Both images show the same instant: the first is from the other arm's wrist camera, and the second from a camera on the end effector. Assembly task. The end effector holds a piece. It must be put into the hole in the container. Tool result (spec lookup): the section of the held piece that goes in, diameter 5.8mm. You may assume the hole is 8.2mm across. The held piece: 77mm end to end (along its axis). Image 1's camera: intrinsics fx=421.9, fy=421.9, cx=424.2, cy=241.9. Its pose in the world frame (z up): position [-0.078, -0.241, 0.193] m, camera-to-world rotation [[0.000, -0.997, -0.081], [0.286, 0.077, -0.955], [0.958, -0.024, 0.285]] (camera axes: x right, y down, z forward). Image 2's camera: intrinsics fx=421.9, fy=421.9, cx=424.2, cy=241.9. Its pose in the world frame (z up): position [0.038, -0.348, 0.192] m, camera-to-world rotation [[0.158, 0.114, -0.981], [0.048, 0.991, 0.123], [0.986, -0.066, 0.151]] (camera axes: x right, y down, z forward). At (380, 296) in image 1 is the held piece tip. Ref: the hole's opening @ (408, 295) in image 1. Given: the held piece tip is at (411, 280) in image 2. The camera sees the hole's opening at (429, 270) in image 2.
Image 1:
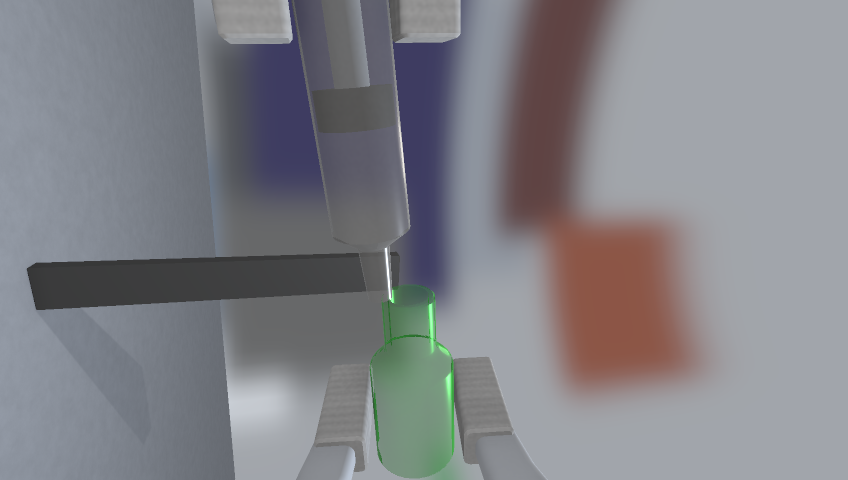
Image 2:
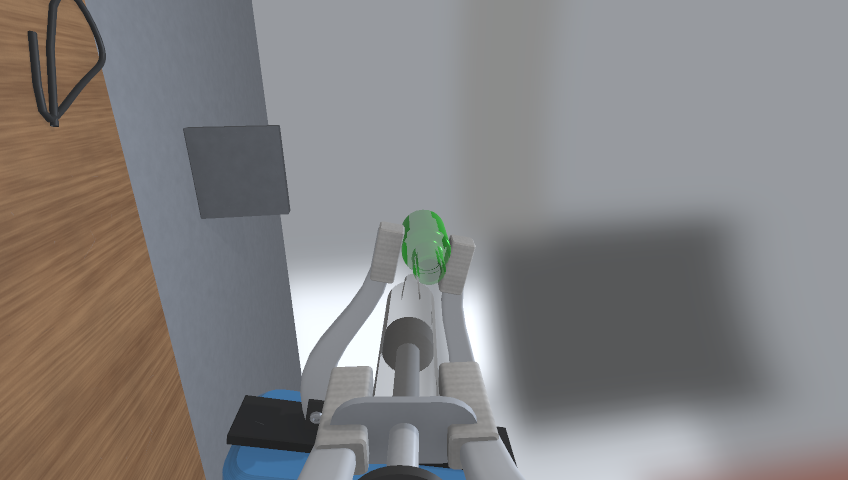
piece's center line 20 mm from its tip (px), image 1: (366, 194)
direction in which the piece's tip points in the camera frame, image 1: [0.08, 0.92, 0.38]
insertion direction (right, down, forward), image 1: [0.03, 0.94, 0.35]
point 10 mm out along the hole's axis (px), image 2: (431, 284)
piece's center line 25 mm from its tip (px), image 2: (409, 324)
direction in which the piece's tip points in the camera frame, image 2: [-0.01, -0.38, 0.92]
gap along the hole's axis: 1.9 mm
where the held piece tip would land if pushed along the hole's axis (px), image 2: (411, 277)
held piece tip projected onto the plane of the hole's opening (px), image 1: (381, 305)
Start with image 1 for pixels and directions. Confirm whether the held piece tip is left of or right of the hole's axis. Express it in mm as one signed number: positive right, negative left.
-5.3
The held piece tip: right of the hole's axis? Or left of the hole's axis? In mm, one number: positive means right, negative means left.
-5.3
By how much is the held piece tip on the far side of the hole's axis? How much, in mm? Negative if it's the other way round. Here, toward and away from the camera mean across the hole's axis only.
-3.4
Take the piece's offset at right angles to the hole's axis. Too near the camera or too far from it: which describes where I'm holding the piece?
Too near the camera.
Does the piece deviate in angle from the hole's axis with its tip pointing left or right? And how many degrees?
3° right
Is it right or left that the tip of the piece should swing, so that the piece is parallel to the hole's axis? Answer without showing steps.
left
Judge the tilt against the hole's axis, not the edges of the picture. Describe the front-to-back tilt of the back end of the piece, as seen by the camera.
Leaning toward the camera
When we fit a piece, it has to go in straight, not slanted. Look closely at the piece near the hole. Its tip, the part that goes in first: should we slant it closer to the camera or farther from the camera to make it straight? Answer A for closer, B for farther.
A
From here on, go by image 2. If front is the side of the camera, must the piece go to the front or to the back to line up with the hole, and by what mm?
To the front, 1.8 mm.
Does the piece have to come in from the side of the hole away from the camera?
Yes
